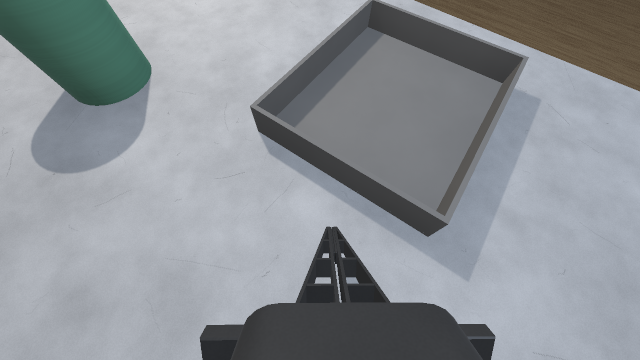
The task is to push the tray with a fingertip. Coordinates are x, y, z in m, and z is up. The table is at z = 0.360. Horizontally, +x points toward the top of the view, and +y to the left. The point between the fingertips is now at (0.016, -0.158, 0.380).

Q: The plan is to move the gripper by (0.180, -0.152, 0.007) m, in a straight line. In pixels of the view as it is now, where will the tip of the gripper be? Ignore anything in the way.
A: (480, 52)

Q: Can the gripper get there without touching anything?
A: No
